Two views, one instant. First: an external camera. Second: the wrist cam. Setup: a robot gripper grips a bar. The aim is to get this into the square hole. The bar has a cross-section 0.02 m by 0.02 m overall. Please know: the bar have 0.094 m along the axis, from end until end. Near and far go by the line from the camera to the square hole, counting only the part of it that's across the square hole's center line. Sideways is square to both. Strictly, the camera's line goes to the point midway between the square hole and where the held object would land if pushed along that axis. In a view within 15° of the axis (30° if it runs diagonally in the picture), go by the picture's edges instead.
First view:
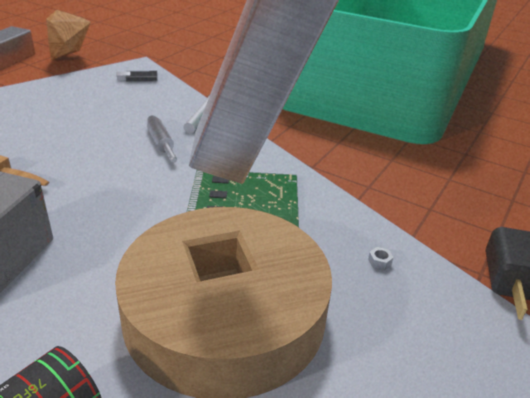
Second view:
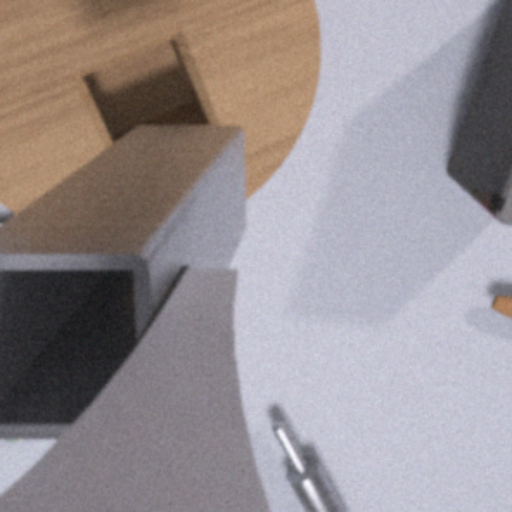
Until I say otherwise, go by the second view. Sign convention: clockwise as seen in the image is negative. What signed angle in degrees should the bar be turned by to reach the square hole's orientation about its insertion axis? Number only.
20

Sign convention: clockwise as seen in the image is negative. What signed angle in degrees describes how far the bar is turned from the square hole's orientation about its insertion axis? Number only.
-20

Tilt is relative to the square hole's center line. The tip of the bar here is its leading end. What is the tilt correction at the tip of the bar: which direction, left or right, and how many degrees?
Left, 12°

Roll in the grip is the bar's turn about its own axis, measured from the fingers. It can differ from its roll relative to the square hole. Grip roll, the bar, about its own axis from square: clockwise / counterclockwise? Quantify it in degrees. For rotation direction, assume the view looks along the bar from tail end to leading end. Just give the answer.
0 degrees

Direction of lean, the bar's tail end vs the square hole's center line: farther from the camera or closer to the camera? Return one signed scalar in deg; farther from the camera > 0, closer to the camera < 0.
-18

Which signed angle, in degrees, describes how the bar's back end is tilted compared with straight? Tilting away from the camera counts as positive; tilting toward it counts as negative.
-18°
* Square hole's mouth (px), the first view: (219, 254)
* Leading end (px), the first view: (219, 156)
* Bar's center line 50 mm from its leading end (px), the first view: (272, 37)
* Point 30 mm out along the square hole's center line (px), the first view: (219, 193)
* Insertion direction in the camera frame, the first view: [-0.05, 0.81, 0.58]
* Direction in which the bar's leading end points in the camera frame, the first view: [-0.37, 0.63, 0.68]
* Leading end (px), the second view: (190, 179)
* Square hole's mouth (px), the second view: (149, 103)
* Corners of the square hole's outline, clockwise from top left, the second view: (83, 79), (176, 40), (211, 126), (122, 165)
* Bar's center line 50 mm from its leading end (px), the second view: (137, 245)
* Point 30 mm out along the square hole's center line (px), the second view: (174, 149)
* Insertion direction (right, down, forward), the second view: [-0.32, -0.39, 0.86]
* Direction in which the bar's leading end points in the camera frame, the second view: [0.00, -0.23, 0.97]
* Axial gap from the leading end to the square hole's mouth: 46.1 mm
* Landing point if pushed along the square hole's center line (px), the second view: (149, 104)
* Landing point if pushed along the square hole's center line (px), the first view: (219, 254)
